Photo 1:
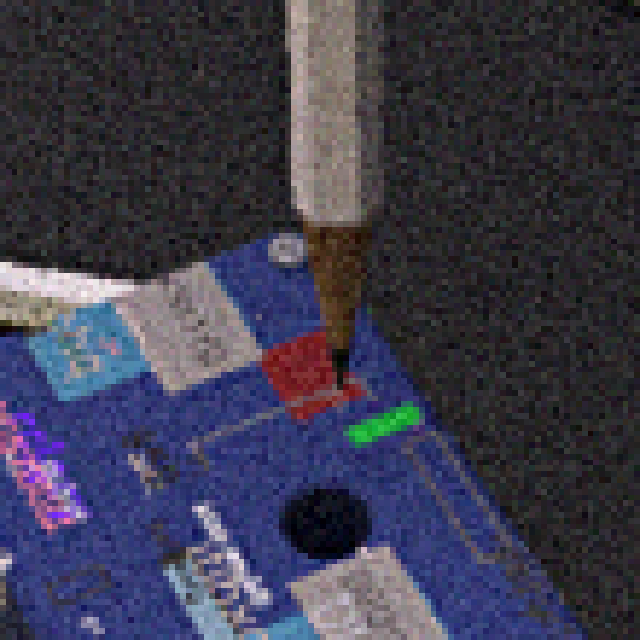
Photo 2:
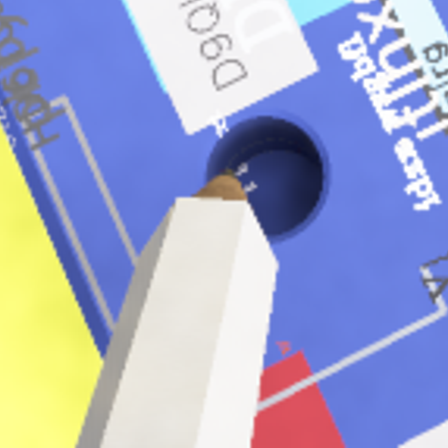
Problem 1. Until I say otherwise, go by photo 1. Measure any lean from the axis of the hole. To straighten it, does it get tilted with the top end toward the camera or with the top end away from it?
Top toward
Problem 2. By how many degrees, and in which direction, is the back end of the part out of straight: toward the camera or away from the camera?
21°, away from the camera
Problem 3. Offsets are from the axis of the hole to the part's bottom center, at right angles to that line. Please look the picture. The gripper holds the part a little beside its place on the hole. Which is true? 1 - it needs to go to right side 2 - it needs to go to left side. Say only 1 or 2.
2
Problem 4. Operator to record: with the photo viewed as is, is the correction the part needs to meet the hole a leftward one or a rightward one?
Leftward
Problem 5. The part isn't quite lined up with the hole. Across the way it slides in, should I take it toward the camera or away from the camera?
toward
